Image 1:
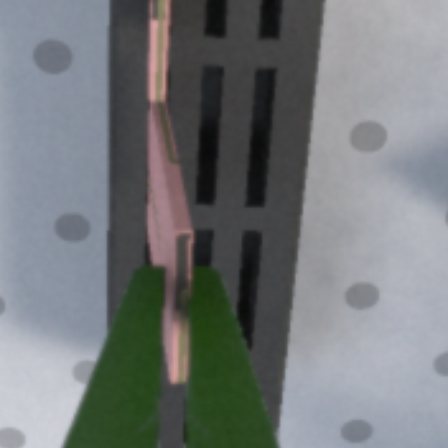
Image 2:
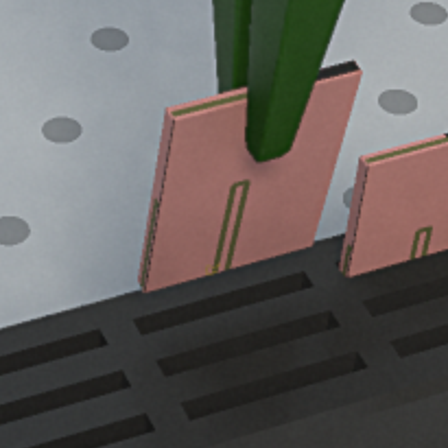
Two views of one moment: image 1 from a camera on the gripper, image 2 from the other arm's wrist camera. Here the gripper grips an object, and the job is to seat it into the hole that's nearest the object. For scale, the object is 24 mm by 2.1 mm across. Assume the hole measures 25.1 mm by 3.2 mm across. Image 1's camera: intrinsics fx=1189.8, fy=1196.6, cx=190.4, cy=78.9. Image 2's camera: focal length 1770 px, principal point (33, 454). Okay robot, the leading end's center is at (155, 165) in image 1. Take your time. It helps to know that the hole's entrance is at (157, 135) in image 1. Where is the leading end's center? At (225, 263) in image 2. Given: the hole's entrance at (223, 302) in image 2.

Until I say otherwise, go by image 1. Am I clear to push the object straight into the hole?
Not yet. Swing the object's back end 8° left, pivoting on its leading end. Then guide it straight in.
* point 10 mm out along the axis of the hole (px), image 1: (155, 173)
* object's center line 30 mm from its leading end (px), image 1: (179, 300)
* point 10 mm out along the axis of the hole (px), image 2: (230, 248)
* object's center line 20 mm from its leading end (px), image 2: (249, 159)
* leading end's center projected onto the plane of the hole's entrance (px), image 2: (221, 303)
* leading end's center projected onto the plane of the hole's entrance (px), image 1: (157, 138)
